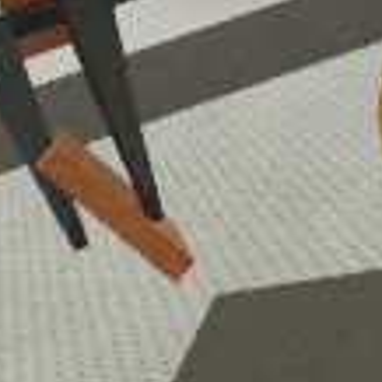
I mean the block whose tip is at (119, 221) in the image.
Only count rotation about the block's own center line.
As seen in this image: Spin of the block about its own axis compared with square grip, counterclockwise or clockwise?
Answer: counterclockwise
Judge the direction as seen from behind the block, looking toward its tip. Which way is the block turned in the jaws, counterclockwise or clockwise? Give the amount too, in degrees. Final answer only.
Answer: clockwise, 30.3°
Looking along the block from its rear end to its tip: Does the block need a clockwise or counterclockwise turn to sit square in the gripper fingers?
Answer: counterclockwise
